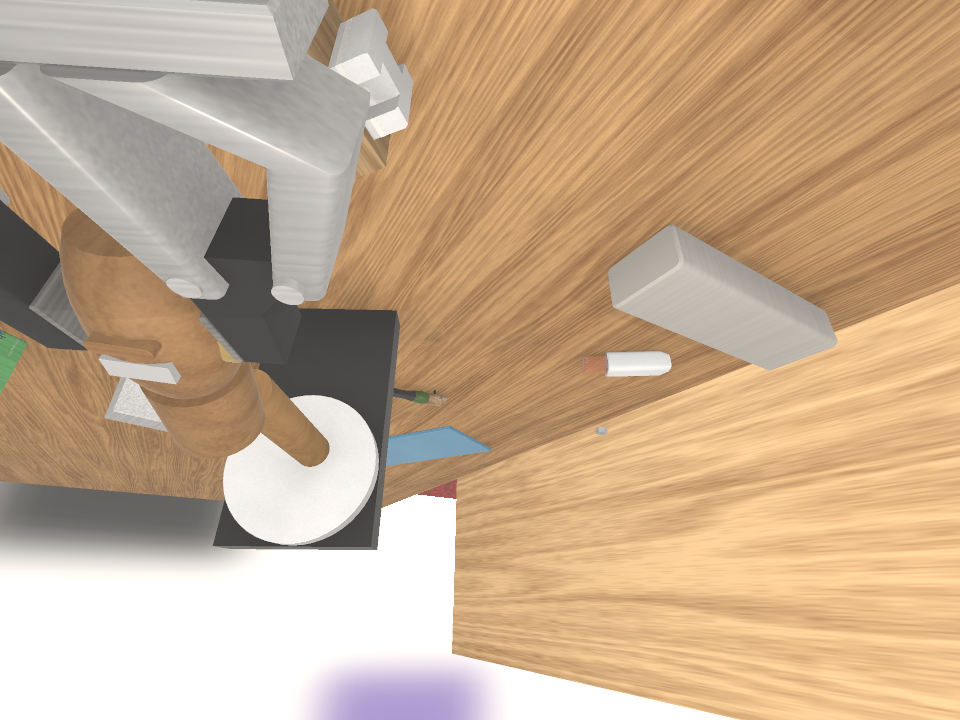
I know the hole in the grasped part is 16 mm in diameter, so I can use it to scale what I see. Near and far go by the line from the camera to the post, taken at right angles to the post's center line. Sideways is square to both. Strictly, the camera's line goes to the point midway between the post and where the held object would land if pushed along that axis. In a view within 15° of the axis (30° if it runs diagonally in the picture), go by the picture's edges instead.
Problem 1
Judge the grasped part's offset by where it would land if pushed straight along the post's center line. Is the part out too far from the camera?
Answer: No
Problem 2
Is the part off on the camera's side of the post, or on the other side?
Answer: the camera's side
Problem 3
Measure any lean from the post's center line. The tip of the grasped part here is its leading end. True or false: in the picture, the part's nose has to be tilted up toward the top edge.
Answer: True
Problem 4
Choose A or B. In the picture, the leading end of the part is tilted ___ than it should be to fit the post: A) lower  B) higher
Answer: A
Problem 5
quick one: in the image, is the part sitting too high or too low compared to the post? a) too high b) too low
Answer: b
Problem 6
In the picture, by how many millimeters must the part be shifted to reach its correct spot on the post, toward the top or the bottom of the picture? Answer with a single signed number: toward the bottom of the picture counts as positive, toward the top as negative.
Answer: -12 mm
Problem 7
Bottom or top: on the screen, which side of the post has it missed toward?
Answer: bottom
